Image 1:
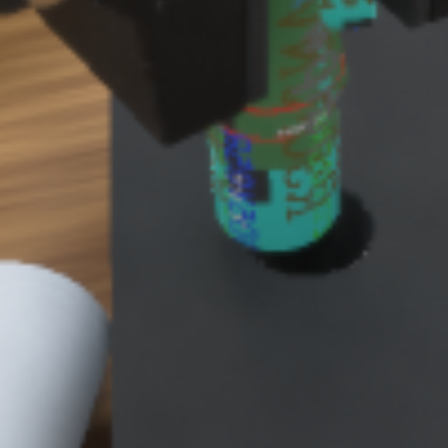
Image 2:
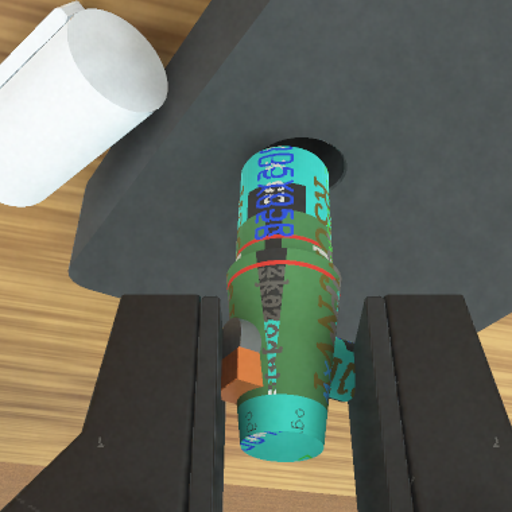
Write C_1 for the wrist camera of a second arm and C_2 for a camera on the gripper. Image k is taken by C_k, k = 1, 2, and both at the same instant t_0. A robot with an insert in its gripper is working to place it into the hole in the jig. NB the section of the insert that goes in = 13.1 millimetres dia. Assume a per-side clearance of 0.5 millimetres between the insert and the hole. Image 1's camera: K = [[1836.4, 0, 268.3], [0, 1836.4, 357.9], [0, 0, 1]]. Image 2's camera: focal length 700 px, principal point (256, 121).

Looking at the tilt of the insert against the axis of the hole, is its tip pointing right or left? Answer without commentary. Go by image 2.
right
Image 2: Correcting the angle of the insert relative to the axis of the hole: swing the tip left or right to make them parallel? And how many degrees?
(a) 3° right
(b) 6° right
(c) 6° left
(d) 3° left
d
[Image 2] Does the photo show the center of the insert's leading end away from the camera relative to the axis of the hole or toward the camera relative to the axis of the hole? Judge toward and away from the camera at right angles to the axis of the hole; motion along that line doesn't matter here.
toward
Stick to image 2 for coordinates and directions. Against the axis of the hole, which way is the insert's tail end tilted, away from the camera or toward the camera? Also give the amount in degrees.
0°
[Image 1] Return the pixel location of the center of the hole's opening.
(306, 226)
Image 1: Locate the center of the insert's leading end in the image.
(277, 208)
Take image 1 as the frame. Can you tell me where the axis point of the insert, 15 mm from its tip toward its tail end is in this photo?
(271, 101)
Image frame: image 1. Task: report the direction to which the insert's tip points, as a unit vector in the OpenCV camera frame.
[0.04, 0.64, 0.76]
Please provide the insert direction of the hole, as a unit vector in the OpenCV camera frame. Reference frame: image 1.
[0.01, 0.66, 0.75]
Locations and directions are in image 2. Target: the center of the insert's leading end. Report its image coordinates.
(284, 174)
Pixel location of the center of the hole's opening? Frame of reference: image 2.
(299, 169)
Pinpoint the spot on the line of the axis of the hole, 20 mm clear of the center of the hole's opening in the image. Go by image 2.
(306, 282)
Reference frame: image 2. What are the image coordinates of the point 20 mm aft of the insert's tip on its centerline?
(283, 290)
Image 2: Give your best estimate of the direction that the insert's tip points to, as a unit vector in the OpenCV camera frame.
[0.04, -0.71, 0.70]
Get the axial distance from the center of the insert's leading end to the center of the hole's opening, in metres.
0.002 m
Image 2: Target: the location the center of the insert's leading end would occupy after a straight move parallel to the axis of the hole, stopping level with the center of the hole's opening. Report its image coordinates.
(284, 161)
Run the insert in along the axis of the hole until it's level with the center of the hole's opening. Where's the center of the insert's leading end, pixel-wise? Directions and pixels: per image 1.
(277, 225)
